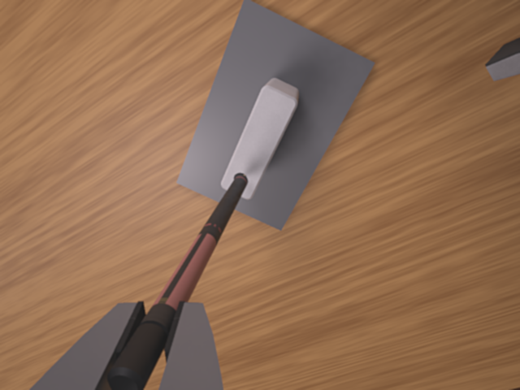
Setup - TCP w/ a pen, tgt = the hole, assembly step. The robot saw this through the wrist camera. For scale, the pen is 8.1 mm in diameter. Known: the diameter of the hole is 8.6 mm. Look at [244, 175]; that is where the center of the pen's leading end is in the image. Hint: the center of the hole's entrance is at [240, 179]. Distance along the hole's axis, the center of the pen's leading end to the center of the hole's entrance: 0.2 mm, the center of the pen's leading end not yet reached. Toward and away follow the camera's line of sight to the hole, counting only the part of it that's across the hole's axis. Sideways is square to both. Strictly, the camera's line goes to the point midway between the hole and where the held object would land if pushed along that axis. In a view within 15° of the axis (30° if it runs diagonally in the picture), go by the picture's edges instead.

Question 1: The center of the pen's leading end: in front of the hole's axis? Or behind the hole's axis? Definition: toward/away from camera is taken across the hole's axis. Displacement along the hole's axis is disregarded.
In front
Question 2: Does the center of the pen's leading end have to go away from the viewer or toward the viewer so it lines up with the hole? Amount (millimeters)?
4 mm away
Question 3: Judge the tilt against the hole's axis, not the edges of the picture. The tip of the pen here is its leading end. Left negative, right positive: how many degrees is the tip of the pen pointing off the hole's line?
1.6°
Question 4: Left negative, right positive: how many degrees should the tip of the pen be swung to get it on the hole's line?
-1.6°
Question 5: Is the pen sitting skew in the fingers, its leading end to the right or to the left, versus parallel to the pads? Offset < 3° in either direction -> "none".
Right
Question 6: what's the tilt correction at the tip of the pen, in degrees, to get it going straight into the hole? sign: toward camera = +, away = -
+3.1°
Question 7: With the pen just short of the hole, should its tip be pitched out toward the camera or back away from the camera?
Out toward the camera
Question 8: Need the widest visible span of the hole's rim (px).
14
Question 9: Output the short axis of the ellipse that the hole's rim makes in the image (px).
13
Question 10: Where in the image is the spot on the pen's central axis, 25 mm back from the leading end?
[237, 188]
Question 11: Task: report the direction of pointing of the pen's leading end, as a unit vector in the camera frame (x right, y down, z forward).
[0.12, -0.34, 0.93]
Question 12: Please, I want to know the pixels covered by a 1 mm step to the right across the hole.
1.6
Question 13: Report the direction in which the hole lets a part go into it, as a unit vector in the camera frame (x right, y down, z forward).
[0.12, -0.40, 0.91]
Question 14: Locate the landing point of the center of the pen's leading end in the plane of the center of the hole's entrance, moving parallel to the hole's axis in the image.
[244, 174]
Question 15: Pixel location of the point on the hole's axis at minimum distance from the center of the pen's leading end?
[240, 179]
